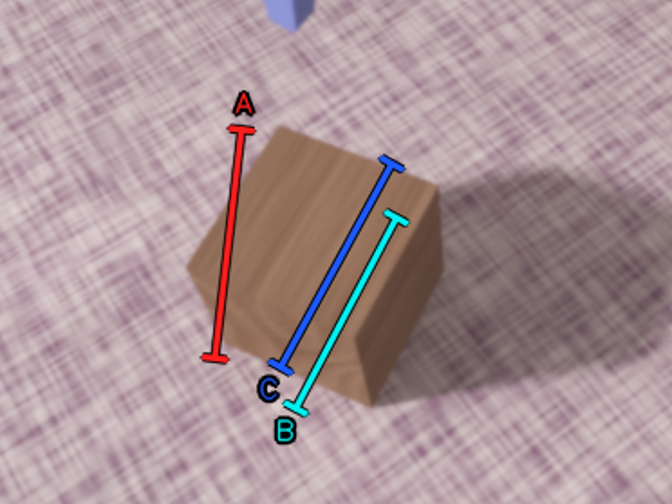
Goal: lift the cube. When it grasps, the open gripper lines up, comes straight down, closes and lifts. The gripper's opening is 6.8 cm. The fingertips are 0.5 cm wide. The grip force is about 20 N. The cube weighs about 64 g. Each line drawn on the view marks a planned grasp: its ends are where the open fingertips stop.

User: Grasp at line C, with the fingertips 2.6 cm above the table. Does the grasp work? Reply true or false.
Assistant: true
